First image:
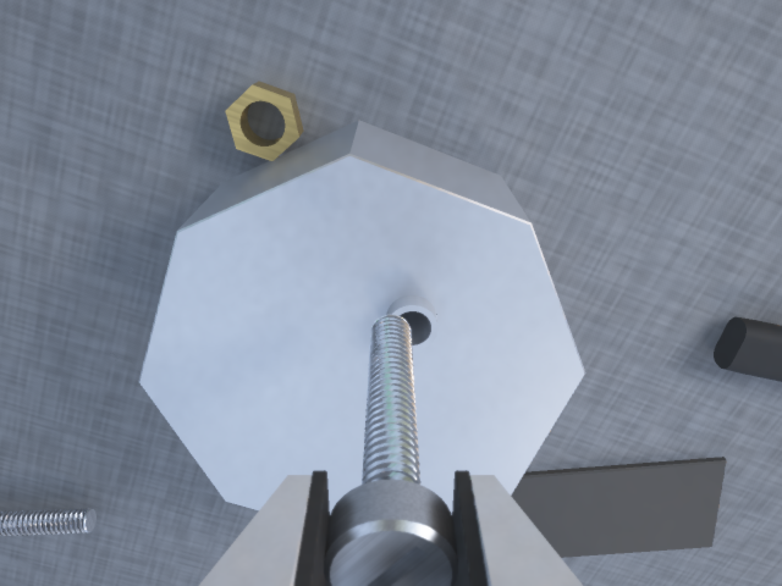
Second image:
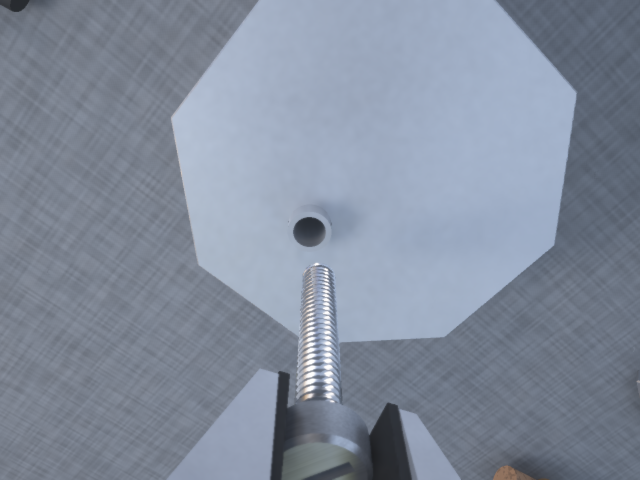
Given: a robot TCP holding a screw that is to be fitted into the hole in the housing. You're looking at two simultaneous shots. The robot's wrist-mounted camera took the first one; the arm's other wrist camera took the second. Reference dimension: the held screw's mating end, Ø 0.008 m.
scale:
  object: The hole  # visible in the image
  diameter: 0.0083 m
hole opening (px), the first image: [412, 328]
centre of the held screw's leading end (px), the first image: [391, 331]
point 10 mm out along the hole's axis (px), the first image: [413, 352]
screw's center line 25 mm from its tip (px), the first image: [391, 406]
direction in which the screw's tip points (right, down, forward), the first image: [0.00, -0.42, 0.91]
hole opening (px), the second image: [309, 232]
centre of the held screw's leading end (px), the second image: [318, 276]
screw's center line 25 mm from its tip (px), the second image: [318, 339]
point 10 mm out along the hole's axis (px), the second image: [308, 249]
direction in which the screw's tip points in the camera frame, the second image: [0.00, -0.42, 0.91]
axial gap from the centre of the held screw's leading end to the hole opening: 11.1 mm
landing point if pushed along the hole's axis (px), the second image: [319, 255]
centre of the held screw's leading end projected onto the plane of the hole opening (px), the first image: [391, 306]
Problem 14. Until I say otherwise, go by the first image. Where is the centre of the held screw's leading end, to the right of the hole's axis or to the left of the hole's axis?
left
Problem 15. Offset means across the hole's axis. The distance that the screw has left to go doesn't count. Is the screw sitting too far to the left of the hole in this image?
Yes
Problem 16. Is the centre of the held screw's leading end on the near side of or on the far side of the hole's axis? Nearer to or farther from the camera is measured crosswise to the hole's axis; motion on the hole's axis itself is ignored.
near side
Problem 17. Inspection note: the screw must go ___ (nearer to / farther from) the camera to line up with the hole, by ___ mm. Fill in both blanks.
Farther from, 5.5 mm
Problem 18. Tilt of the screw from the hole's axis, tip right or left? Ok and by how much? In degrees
0 degrees
